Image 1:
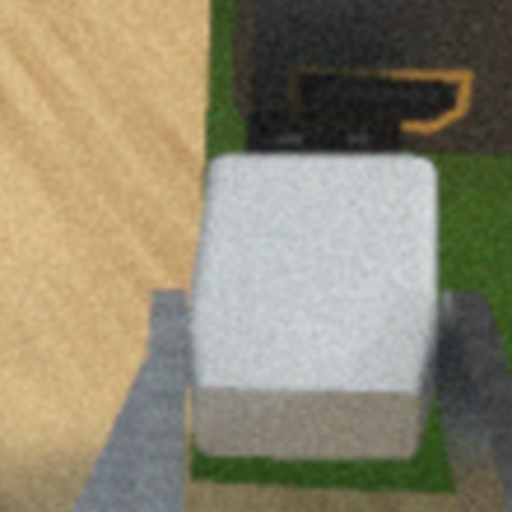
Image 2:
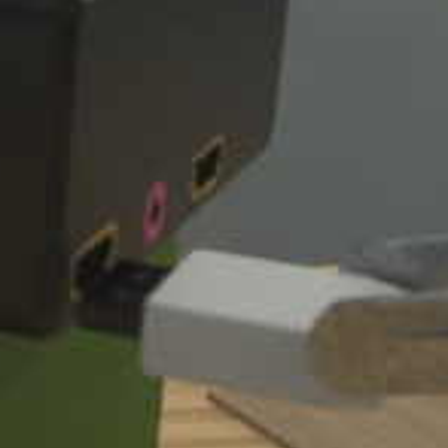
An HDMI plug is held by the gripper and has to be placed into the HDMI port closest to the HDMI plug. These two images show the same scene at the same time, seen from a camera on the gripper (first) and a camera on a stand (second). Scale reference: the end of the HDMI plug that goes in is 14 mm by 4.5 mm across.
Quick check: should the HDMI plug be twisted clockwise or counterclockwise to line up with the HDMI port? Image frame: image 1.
clockwise
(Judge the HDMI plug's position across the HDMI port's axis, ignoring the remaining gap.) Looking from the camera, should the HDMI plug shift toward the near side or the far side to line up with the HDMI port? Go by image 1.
Near side
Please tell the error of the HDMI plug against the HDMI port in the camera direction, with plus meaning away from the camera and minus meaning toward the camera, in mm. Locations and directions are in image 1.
+1.8 mm
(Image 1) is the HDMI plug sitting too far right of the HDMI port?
no
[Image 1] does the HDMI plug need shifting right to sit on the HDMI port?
yes
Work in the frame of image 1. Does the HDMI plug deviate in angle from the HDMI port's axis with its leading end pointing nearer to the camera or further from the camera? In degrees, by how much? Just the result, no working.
1° further
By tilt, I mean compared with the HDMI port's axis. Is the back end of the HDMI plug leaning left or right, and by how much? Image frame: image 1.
Left, 2°
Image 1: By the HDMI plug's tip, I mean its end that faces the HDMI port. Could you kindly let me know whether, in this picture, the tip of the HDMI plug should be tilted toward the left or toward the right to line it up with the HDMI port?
The tip should be tilted toward the left.
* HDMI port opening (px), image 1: (378, 99)
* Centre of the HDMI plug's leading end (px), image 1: (326, 130)
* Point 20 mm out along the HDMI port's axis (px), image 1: (383, 248)
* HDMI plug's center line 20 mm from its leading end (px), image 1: (316, 280)
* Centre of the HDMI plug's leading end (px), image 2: (95, 296)
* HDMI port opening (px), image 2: (92, 264)
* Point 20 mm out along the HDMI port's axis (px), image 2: (255, 292)
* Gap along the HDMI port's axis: 2.1 mm
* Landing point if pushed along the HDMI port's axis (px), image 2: (78, 293)
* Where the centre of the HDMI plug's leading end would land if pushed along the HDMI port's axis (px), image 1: (326, 115)
